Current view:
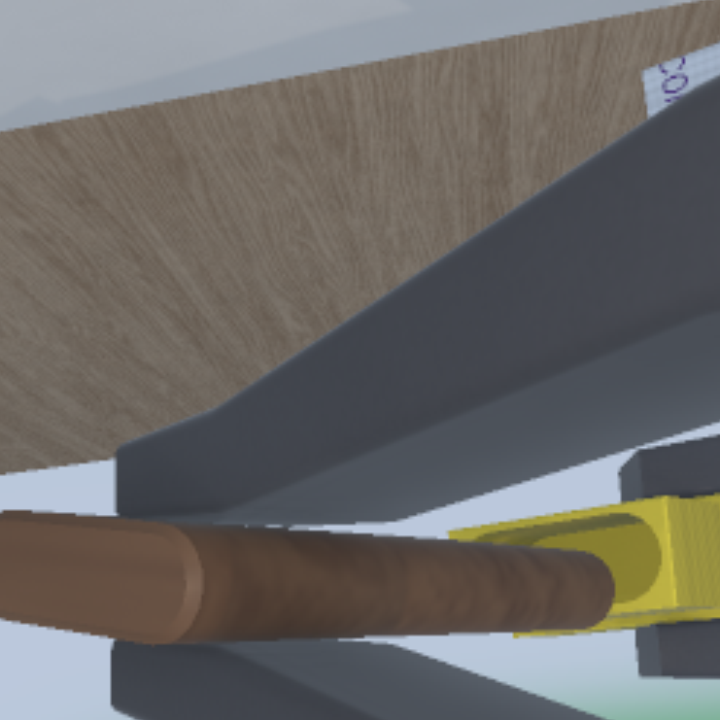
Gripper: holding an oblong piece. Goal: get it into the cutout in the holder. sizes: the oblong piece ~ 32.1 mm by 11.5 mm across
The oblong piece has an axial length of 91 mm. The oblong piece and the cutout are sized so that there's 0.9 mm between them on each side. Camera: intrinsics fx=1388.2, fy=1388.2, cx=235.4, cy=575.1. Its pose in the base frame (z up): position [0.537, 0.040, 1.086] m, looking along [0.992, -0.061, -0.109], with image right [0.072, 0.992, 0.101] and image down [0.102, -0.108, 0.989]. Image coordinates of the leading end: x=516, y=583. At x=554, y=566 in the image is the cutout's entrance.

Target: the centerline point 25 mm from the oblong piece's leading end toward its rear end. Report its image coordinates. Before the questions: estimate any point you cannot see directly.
x=427, y=581
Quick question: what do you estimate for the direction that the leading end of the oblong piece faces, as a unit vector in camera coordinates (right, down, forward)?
[0.63, 0.02, 0.77]
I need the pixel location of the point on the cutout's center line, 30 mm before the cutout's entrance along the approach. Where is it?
x=446, y=561
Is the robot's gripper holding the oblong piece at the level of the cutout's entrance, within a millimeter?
No
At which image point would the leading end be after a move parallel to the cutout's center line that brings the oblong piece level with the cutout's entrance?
x=537, y=584
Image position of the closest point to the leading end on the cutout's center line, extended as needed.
x=533, y=565
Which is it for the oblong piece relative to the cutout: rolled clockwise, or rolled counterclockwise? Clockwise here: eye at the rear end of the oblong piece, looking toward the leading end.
Clockwise
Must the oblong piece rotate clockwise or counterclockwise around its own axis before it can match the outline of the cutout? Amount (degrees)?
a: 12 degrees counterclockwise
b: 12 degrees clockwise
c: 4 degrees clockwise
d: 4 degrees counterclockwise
a
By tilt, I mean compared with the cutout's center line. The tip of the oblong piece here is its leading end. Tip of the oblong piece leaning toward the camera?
No
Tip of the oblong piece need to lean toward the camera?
Yes
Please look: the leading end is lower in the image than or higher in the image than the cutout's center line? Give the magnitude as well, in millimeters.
3 mm lower
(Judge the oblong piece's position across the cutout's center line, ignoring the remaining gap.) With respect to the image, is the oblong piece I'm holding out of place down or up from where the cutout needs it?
down
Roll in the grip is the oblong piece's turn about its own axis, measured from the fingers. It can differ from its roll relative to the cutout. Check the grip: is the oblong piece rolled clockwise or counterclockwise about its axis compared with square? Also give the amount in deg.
4 degrees clockwise
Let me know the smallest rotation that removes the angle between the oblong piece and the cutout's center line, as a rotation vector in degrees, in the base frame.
[0, 0, 2]
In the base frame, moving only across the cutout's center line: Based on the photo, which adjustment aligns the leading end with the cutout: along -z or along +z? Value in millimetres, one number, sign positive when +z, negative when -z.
-2
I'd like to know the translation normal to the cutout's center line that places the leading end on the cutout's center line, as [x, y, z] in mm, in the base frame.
[-1.9, 2.6, -2.2]
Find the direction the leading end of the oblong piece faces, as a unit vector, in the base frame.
[0.81, 0.58, -0.01]
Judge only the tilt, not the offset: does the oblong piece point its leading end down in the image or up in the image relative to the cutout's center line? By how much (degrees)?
0 degrees
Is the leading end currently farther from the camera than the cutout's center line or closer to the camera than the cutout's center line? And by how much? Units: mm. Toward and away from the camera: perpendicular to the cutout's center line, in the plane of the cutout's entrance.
3 mm farther
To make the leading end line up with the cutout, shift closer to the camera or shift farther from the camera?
Closer
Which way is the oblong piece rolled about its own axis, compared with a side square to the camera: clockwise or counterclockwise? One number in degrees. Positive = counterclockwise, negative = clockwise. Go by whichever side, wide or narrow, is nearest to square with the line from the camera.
-4
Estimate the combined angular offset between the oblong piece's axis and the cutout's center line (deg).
2
